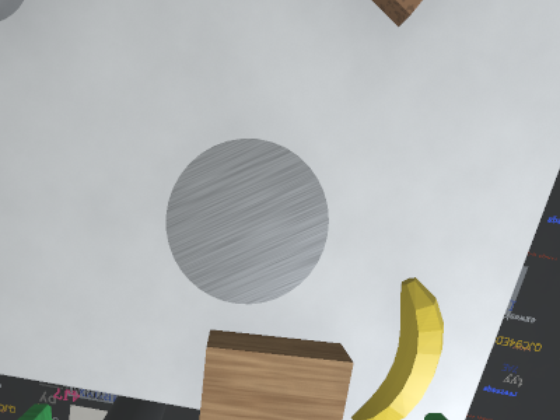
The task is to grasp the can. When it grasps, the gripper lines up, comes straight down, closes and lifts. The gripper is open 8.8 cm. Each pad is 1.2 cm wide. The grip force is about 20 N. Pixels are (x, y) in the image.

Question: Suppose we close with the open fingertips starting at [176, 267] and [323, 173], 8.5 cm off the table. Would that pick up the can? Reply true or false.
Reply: true
